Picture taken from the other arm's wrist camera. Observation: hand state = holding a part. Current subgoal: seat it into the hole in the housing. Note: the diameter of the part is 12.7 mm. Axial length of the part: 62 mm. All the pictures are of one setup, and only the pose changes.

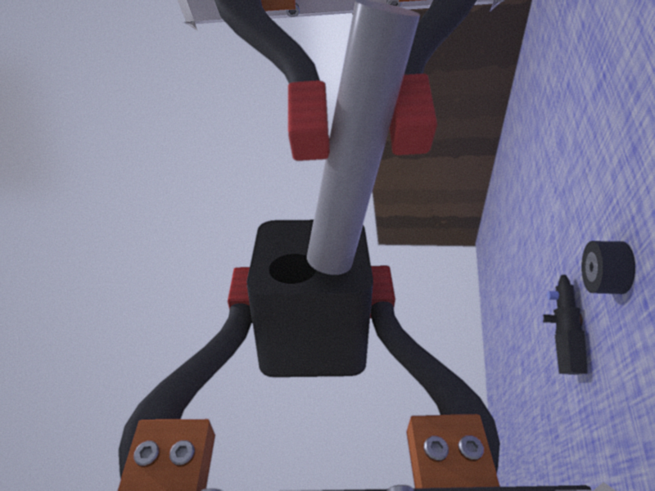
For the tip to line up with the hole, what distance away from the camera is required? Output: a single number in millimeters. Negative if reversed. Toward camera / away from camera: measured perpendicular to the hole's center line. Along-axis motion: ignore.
0.6
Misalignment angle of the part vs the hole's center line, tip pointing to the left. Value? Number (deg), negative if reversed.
10
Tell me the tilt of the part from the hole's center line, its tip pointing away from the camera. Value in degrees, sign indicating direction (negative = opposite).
1

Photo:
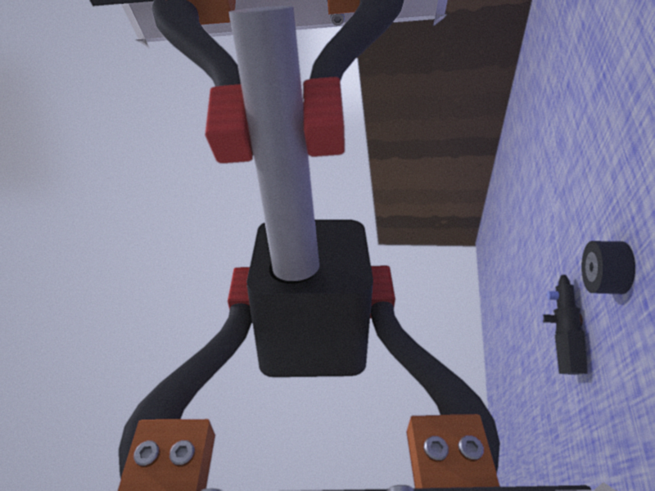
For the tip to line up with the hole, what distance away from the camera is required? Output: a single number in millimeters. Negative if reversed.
1.9
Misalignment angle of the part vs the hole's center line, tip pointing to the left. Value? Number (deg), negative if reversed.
-4
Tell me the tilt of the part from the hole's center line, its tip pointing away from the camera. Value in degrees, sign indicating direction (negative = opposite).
-4

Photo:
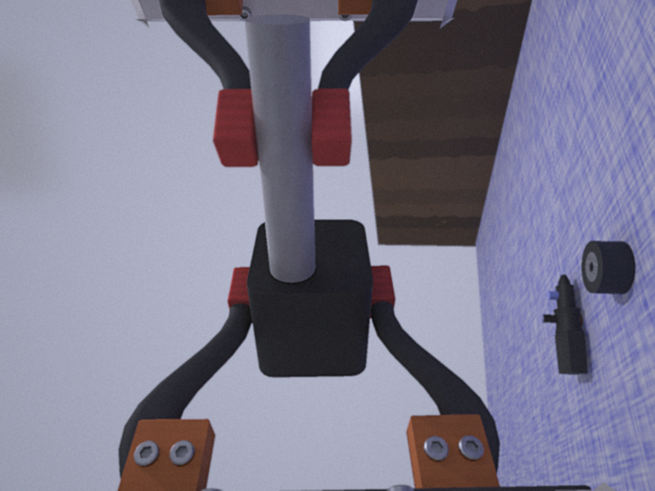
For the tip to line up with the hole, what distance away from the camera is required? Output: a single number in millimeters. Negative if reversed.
0.0
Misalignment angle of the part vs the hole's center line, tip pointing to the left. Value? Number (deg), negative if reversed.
0
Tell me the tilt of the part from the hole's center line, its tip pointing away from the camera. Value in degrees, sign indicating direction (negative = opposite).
0

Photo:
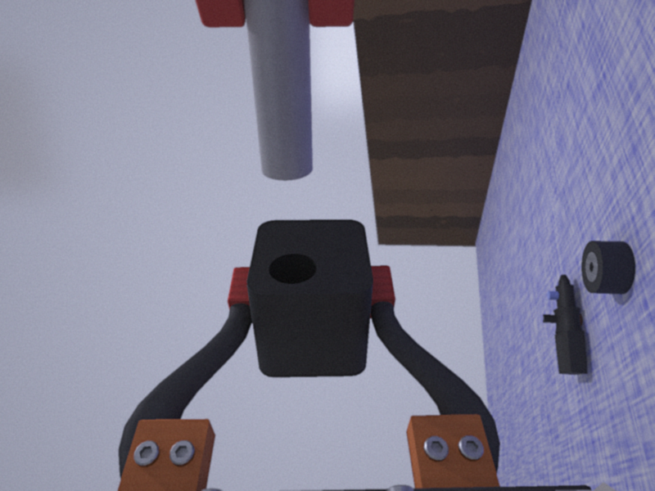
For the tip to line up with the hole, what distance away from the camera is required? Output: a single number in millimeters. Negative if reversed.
-2.8
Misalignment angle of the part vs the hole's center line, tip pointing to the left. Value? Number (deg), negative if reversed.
0
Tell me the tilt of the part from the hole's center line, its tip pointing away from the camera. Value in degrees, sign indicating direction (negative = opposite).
0

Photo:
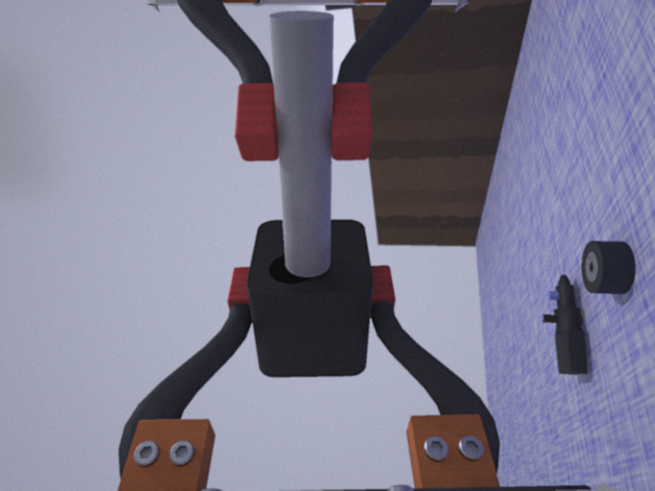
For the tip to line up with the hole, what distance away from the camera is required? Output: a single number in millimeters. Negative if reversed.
-1.4
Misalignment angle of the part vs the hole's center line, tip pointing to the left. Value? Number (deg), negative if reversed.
0
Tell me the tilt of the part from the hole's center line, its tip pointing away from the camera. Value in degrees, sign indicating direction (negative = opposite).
0
